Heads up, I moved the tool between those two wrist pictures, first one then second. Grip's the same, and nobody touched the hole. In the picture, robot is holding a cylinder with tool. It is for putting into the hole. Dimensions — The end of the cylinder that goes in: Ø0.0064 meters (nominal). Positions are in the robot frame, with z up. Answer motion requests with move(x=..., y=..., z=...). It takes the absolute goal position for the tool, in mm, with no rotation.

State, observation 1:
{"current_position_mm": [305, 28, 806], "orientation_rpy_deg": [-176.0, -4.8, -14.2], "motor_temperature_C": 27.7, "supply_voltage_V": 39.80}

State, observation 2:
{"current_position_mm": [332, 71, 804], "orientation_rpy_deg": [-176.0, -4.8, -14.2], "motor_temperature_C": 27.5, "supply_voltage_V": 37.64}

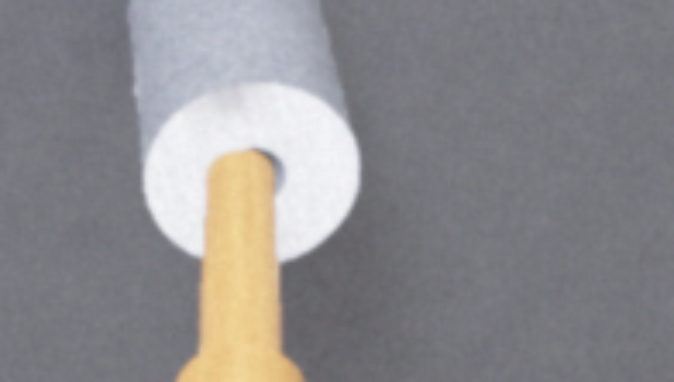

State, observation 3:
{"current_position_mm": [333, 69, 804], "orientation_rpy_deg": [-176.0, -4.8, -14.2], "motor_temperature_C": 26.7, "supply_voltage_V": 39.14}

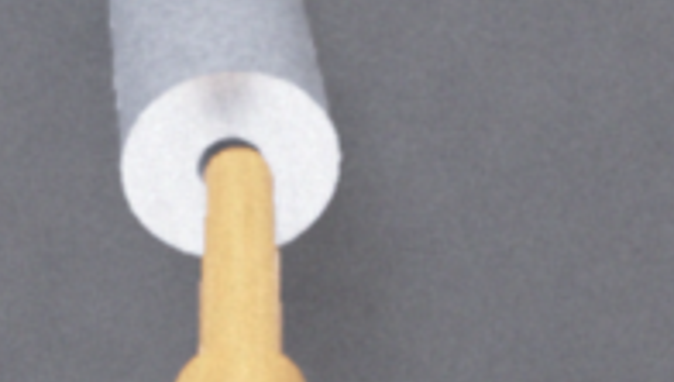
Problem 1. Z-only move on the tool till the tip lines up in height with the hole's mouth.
move(x=333, y=69, z=798)

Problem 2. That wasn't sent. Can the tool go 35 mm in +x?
move(x=368, y=69, z=804)

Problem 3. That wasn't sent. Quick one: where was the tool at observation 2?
[332, 71, 804]

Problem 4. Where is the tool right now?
[333, 69, 804]
